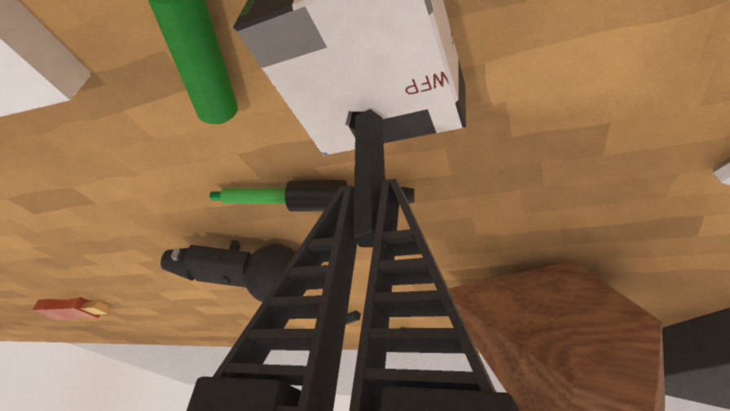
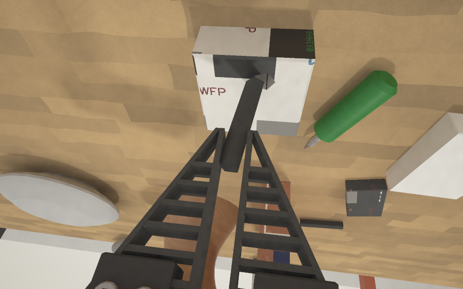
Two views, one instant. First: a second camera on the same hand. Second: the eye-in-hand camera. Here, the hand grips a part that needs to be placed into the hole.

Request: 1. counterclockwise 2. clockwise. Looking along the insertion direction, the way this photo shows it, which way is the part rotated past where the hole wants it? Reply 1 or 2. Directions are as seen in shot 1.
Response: 1
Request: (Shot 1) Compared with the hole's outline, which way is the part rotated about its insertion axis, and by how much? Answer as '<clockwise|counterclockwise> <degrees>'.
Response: counterclockwise 27
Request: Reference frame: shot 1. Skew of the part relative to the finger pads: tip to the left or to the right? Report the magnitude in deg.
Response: Left, 8°
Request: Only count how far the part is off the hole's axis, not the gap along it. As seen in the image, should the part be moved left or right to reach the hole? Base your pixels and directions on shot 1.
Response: Left
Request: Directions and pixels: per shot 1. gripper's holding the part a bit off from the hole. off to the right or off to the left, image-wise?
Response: to the right
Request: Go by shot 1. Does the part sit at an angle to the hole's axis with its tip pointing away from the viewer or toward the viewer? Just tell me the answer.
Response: Away
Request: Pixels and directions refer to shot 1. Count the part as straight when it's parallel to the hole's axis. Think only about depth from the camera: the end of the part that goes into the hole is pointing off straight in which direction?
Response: Away from the camera
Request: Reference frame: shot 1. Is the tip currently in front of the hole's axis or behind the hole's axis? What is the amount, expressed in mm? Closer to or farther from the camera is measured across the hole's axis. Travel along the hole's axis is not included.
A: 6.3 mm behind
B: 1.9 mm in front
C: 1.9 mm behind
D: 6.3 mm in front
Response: B
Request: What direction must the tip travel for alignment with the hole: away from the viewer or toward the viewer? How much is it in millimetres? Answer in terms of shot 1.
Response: Away, 1.9 mm
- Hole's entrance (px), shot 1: (359, 121)
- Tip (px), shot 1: (368, 119)
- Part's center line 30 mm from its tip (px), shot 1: (369, 217)
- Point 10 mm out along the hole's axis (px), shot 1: (353, 150)
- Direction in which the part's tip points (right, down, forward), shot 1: [0.00, -0.80, 0.61]
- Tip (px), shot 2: (255, 83)
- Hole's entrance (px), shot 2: (263, 81)
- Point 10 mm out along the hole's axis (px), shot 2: (261, 102)
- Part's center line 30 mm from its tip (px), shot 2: (233, 151)
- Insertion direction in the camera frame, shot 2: [0.13, -0.82, 0.56]
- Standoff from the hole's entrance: 0.6 mm
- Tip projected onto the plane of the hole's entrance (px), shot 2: (255, 82)
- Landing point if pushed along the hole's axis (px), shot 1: (368, 117)
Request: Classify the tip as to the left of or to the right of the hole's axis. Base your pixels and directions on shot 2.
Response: Left
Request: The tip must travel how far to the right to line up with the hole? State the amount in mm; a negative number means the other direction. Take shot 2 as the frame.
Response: 2.8
